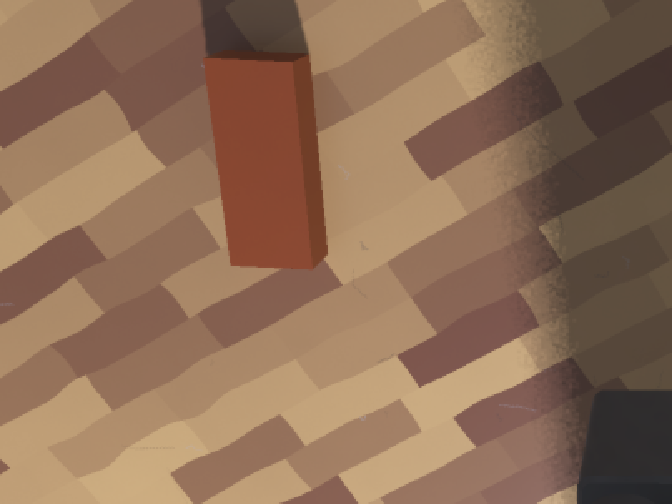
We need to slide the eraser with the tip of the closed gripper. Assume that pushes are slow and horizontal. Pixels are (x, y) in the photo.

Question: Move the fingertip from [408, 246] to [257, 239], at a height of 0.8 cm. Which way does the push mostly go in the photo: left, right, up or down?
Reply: left

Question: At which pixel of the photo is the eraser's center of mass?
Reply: [269, 161]

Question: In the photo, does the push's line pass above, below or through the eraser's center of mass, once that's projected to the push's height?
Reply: Below it

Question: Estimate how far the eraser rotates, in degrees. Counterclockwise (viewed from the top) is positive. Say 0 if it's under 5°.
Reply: -42
